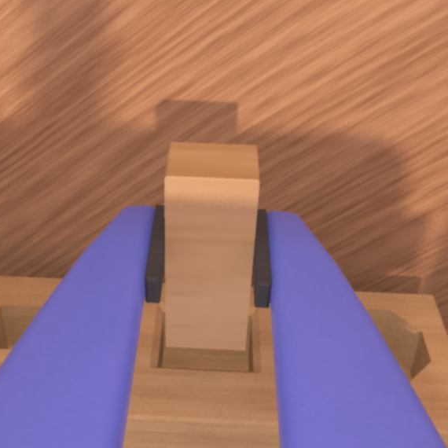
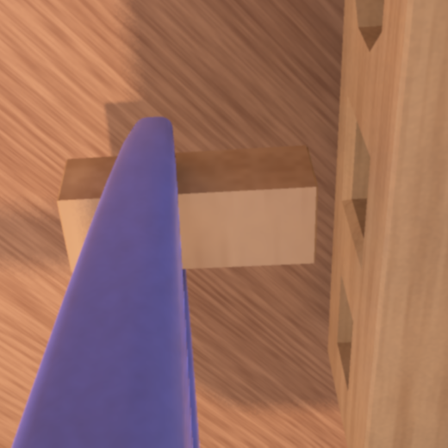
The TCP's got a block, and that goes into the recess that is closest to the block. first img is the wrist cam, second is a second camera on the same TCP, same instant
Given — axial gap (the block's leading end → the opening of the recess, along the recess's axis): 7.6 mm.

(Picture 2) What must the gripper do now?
Shift the block 3 mm up in the image and 4 mm farther from the camera. Then push it straight in.
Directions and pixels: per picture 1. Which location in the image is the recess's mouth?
(206, 335)
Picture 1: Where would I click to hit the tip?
(206, 328)
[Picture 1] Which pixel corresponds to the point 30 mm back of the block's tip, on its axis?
(211, 205)
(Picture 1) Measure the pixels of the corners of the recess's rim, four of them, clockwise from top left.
(163, 307), (251, 311), (254, 367), (157, 362)
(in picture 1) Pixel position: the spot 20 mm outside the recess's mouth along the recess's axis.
(209, 263)
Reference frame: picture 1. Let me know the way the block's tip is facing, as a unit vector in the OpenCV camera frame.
[-0.02, 0.84, 0.55]
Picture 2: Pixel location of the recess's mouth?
(354, 181)
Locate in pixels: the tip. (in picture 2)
(312, 203)
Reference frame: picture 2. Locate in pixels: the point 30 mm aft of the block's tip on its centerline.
(125, 213)
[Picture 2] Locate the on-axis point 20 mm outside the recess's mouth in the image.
(231, 188)
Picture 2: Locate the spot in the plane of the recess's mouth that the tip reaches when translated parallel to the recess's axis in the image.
(360, 201)
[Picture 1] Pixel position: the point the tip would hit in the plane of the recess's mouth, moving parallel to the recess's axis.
(205, 354)
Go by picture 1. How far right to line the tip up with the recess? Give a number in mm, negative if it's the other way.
0
